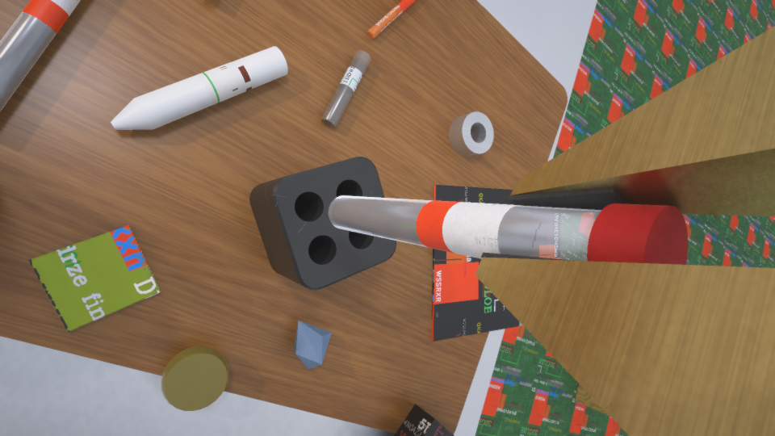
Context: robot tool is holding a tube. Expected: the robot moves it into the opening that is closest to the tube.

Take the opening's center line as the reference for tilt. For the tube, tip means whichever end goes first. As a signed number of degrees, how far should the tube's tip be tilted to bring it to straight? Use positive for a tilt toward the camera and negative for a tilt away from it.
-4°
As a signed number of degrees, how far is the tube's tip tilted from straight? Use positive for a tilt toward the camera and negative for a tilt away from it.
+4°
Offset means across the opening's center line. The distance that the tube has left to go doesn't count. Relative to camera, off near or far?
Near
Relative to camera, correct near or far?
Far
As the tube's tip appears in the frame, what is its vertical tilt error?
Tip tilted up
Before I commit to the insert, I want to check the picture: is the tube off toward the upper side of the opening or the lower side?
It's off toward the lower side in the picture.
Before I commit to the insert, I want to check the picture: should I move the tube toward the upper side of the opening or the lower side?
Move it toward the upper side in the picture.
